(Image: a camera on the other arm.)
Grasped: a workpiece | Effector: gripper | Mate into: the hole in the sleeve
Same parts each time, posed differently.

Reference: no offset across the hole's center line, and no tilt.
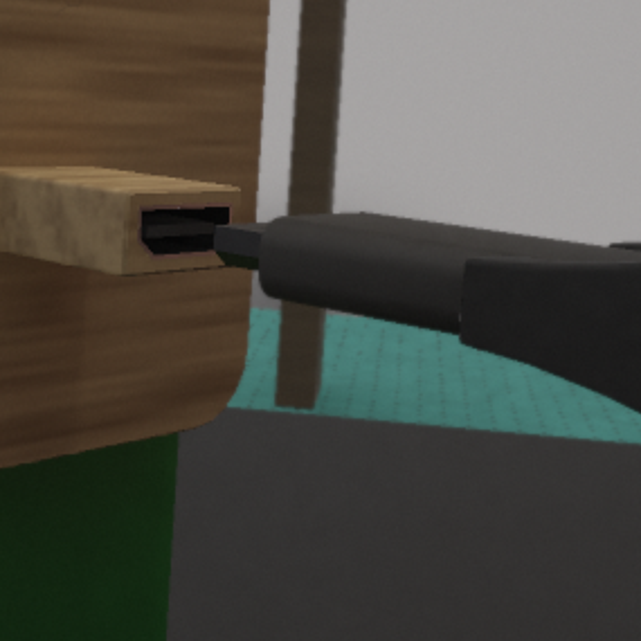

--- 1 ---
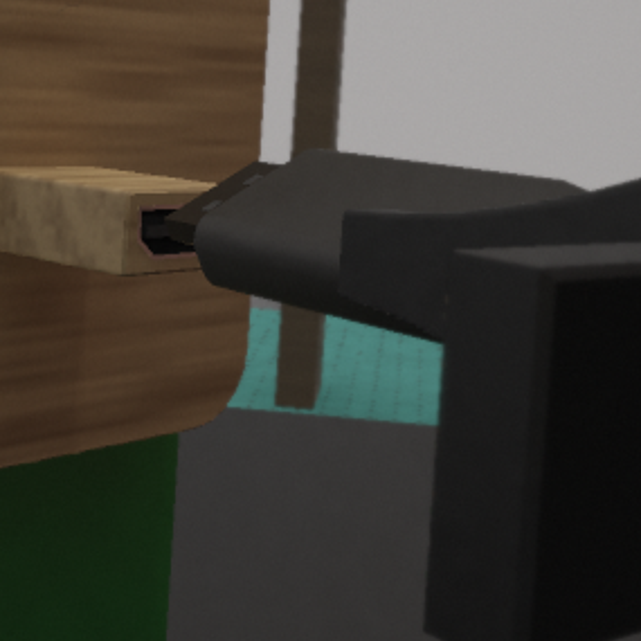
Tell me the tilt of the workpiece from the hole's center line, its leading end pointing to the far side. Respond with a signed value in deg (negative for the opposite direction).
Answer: +10
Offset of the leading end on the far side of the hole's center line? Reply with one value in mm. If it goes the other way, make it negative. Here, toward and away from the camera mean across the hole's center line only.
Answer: -2.6
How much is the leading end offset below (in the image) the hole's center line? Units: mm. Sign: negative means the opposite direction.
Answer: -3.3
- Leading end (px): [215, 206]
